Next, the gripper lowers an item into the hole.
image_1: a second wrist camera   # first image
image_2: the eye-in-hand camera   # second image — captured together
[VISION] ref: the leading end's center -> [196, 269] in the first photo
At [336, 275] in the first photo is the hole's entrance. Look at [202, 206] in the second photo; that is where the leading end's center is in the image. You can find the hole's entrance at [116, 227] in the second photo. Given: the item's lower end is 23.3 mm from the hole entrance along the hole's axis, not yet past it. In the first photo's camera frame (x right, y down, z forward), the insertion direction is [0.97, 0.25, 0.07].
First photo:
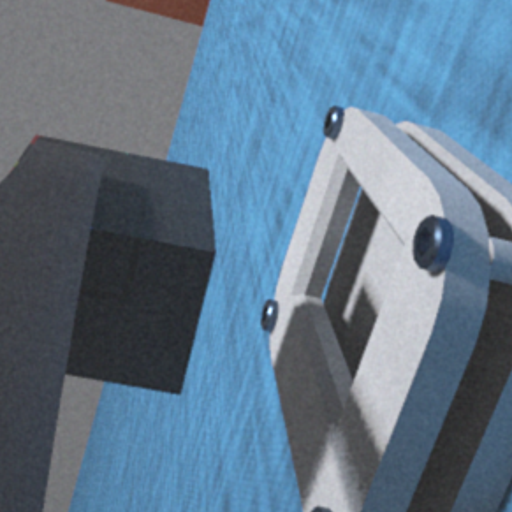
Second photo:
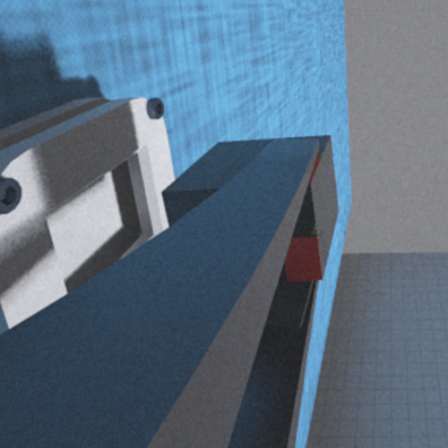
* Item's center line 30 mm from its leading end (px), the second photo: [315, 200]
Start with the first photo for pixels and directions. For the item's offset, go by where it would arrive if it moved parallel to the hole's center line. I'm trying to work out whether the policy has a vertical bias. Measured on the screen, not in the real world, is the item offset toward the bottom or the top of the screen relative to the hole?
Bottom
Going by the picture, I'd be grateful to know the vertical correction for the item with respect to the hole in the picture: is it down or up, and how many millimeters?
Up, 4.7 mm
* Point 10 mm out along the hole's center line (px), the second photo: [154, 226]
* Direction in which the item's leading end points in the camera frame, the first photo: [0.98, 0.20, 0.06]
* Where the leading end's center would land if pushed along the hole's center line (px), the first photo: [325, 301]
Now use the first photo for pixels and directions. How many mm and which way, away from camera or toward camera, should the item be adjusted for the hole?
2.9 mm toward the camera.
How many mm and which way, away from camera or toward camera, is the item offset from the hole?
2.9 mm away from the camera.
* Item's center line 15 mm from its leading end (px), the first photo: [110, 253]
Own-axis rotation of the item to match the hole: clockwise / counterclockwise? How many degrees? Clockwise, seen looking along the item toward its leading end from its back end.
Counterclockwise, 1.8°
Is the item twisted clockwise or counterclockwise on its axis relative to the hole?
Clockwise
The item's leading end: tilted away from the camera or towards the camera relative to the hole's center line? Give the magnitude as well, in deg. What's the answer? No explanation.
Towards, 1.3°
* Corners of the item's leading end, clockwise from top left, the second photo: [160, 192], [218, 141], [231, 217], [182, 287]
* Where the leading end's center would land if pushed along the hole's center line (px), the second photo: [114, 207]
